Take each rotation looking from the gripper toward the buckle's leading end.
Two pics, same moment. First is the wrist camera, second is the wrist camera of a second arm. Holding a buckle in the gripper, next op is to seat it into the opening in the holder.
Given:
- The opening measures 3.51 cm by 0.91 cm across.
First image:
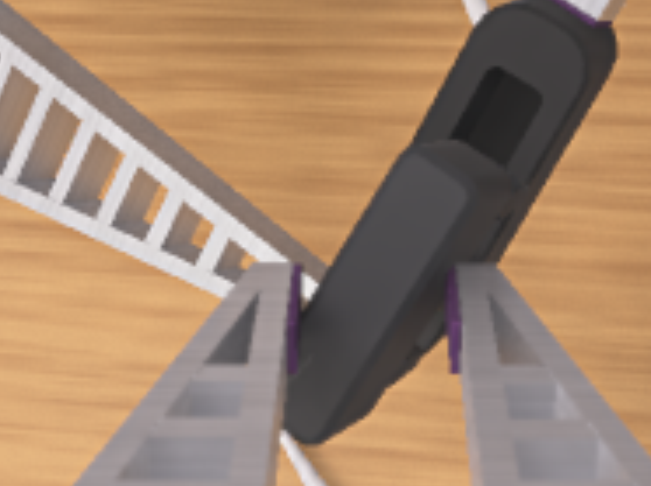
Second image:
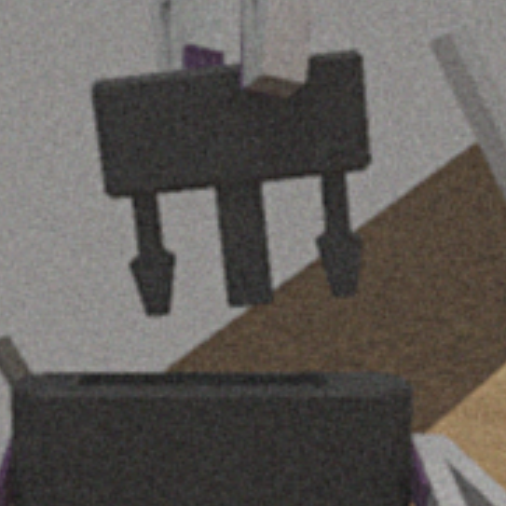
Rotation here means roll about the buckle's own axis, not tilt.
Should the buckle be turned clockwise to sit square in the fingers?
No
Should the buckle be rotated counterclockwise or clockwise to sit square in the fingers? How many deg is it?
33° counterclockwise
